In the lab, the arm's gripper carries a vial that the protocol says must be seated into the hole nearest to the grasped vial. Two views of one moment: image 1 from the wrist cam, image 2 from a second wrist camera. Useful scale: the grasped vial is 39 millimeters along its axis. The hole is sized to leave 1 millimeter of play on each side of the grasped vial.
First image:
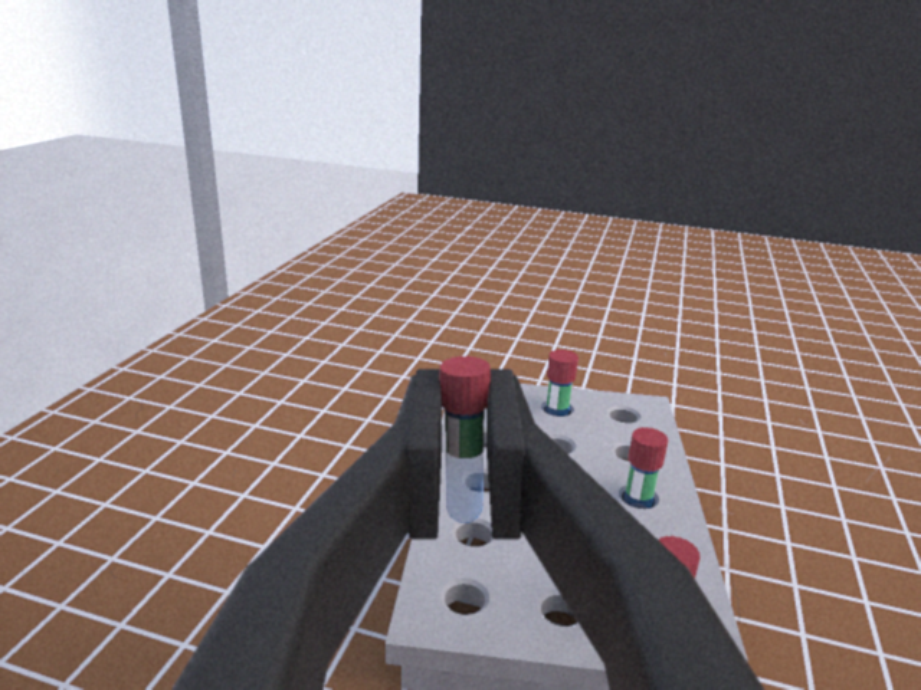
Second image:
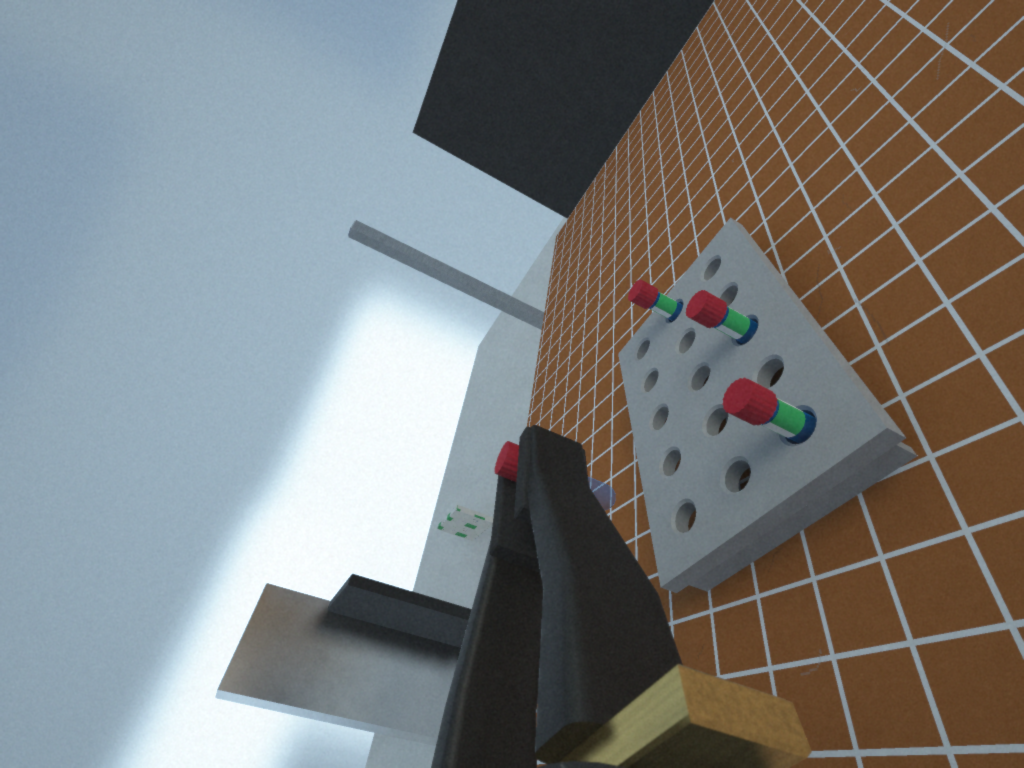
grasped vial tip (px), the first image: [464, 519]
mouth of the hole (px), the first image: [465, 596]
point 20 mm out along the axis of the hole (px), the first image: [469, 534]
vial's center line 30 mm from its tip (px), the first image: [464, 403]
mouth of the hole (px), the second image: [683, 516]
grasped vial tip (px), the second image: [613, 501]
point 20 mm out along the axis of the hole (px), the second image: [634, 496]
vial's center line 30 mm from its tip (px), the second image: [527, 467]
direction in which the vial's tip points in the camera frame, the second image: [0.90, 0.39, 0.20]
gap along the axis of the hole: 27.8 mm
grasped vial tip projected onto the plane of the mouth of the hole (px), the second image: [683, 529]
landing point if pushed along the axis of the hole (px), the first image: [459, 608]

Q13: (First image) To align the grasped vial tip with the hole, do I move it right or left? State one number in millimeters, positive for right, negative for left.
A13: +1.3

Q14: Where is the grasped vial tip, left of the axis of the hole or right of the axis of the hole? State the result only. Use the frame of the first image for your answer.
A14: left

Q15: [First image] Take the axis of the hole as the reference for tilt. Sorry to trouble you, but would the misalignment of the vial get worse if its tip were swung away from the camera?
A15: No

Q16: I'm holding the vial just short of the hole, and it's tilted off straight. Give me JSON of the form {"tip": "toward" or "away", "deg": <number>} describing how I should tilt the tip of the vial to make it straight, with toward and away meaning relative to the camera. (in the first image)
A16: {"tip": "away", "deg": 3}

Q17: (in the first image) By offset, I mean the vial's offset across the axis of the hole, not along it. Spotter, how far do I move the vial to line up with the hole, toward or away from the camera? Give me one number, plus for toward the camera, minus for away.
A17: -4.3 mm

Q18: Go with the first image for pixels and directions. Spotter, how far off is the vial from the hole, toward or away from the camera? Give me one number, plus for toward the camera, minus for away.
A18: +4.3 mm

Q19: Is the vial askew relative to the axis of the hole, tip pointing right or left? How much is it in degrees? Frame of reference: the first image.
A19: right, 3 deg

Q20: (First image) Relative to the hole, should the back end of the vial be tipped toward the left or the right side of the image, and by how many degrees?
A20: Toward the right side, 3 degrees

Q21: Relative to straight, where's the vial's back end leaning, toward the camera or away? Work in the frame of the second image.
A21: It's leaning away from the camera.
